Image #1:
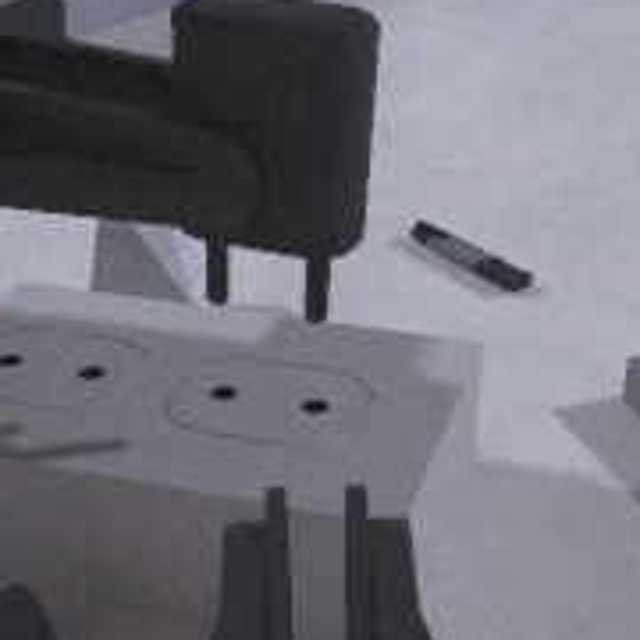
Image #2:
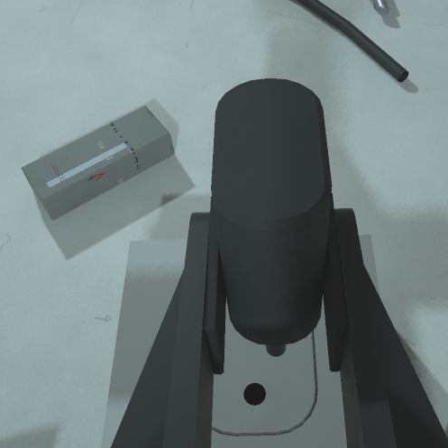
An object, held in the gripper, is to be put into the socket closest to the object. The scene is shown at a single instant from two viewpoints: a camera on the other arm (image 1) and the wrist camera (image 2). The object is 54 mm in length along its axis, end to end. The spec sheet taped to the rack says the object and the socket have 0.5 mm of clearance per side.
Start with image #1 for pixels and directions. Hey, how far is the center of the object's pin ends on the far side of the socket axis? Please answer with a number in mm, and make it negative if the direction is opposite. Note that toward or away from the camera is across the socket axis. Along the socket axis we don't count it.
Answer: -5.8

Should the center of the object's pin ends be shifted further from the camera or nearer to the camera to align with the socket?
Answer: further

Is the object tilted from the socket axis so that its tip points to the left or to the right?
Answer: left

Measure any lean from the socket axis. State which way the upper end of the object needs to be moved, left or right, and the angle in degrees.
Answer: Left, 3.3 degrees

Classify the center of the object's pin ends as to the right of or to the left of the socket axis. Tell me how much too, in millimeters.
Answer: 0.0 mm

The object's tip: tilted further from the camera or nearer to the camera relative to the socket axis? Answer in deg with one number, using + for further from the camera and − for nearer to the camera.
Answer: 1.1
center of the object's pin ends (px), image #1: (266, 310)
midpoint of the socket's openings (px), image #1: (268, 399)
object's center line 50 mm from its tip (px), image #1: (274, 32)
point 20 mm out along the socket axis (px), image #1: (265, 307)
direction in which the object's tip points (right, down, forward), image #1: [-0.04, 0.83, 0.55]
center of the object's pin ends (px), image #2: (274, 309)
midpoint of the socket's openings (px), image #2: (254, 356)
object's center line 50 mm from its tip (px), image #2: (270, 156)
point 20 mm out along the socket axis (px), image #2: (251, 322)
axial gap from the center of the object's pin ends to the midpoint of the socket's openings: 22.3 mm
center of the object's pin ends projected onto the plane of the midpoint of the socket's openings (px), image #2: (275, 348)
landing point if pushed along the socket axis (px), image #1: (269, 414)
